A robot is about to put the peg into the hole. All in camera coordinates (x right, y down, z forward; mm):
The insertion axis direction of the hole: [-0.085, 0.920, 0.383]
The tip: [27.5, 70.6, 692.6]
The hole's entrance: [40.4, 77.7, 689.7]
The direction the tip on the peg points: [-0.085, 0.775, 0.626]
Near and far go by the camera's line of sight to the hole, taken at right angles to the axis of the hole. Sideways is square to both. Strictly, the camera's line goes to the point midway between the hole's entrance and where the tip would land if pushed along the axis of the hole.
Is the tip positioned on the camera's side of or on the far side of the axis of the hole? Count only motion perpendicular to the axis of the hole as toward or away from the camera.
far side

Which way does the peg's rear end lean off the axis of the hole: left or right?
right

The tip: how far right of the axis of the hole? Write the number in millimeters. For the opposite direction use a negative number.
-13.8

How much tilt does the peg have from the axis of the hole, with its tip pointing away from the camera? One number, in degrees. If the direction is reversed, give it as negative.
16
